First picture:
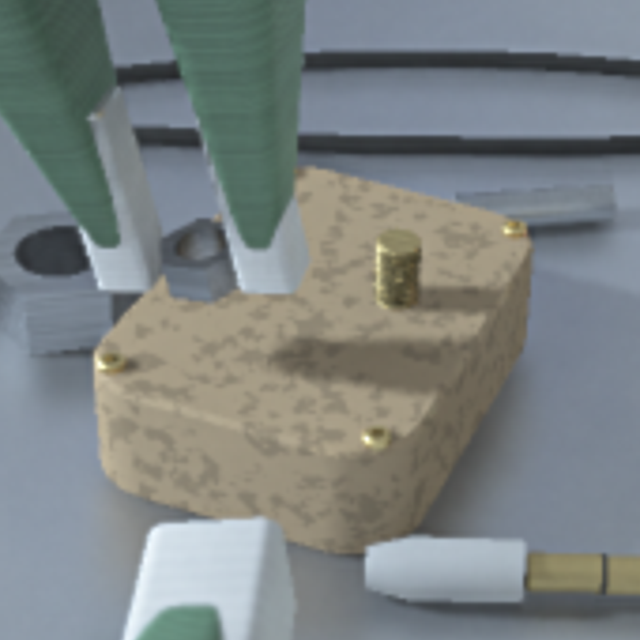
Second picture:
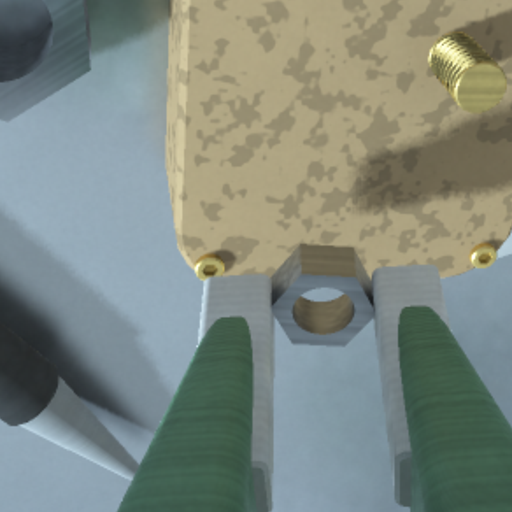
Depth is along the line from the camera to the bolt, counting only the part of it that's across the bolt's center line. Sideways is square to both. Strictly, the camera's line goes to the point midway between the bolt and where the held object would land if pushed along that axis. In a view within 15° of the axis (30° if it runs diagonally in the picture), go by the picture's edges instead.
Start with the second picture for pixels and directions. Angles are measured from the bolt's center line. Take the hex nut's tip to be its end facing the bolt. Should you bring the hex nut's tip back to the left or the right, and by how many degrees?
The left, 11°

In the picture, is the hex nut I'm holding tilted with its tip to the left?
No

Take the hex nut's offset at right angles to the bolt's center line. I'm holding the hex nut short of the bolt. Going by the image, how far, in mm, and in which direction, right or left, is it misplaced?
33 mm, left

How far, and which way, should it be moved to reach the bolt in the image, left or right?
33 mm right

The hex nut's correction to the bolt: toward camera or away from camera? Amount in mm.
Toward camera, 12 mm.

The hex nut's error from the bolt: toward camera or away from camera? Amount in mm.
Away from camera, 12 mm.
